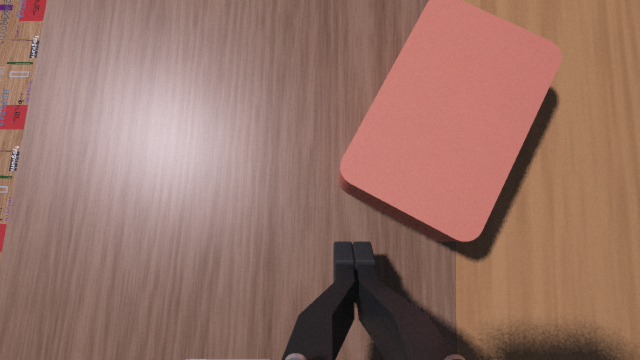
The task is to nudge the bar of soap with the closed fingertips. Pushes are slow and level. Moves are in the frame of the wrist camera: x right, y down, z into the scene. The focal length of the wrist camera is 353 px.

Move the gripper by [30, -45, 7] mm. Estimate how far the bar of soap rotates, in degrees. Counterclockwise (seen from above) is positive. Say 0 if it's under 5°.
0

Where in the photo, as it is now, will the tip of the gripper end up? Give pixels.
[417, 155]

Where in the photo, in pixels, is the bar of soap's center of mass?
[442, 121]

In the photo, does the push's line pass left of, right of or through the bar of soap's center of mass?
Through it

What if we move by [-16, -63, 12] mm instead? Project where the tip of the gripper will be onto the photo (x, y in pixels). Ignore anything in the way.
[313, 115]

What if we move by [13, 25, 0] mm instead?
[382, 320]

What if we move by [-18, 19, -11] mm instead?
[308, 317]
